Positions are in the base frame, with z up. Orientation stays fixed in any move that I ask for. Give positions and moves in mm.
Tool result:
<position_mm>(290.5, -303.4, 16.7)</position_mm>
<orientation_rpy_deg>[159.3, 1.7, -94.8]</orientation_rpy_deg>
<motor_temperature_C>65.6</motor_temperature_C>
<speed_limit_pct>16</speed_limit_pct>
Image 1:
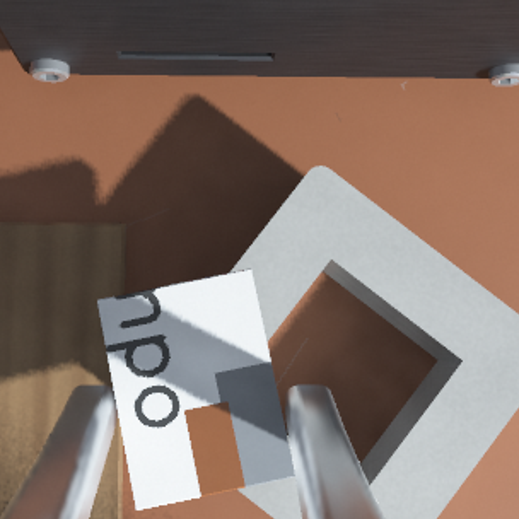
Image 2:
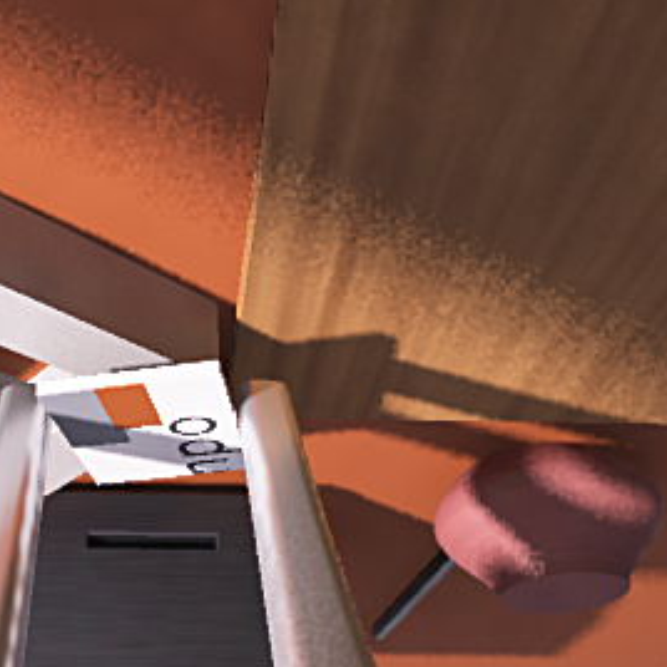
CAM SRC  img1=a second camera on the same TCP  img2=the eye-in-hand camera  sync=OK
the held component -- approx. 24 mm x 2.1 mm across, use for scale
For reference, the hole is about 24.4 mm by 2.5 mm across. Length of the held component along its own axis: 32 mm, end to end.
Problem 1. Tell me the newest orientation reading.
[159.3, 1.7, -94.8]
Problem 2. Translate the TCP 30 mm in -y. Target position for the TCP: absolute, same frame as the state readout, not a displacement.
(290.5, -333.4, 16.7)
